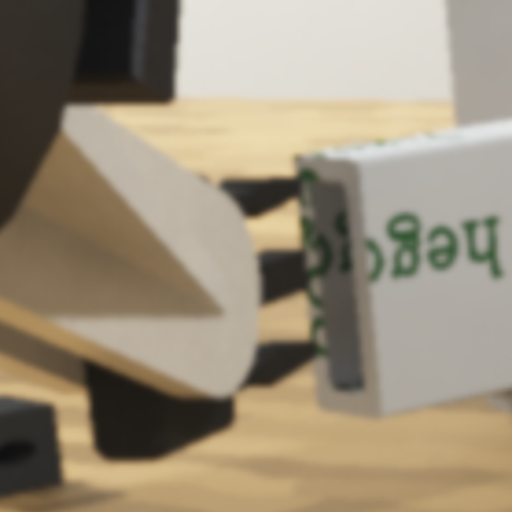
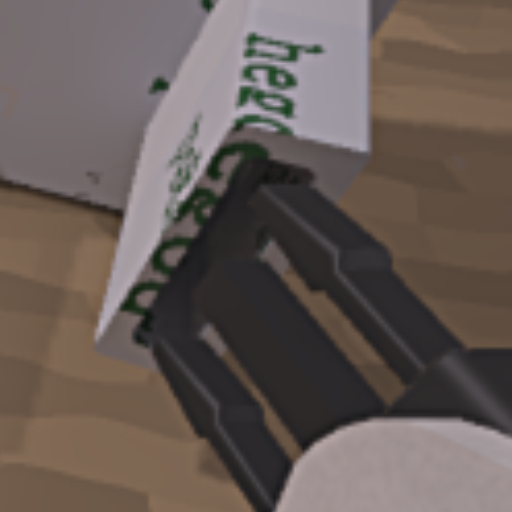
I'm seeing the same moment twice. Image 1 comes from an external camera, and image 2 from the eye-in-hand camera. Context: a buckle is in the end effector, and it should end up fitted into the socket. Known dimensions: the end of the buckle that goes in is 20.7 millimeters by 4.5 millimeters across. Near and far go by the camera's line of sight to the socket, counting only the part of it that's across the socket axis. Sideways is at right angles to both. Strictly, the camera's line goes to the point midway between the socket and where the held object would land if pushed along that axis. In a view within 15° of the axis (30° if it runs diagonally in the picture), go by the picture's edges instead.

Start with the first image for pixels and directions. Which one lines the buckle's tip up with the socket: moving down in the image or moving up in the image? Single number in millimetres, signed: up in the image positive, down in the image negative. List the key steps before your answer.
Tip at (289, 268), socket at (337, 287)
Gap along the axis ≈ 5.8 mm
Pushed straight in, it lands at (334, 260)
Its miss has a component of 27.2 px up in the image
Scale that way ≈ 9.84 px/mm
Offset = 27.2 / 9.84 = 2.8 mm
So: -2.8
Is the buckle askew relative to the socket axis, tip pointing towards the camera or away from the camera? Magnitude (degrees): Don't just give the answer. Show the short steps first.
If it were straight, the buckle would be seen about 53° from end-on
It's seen about 24° from end-on
Its tail end leans 53 - 24 = 29° towards the camera, so its tip points away from the camera
So: 29 deg away
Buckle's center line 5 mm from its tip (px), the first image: (269, 275)
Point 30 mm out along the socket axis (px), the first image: (95, 333)
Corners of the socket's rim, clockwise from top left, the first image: (309, 178), (345, 181), (365, 395), (329, 390)
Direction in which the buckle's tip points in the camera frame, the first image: [0.23, -0.30, 0.92]
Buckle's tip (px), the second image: (225, 275)
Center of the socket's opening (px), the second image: (215, 264)
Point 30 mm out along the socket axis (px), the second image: (184, 473)
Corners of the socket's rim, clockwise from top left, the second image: (248, 153), (323, 171), (186, 359), (125, 341)
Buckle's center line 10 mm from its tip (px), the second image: (281, 348)
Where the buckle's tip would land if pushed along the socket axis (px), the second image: (230, 240)
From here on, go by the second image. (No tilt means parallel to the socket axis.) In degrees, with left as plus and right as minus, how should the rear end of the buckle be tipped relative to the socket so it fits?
+27°
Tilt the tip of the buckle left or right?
Right
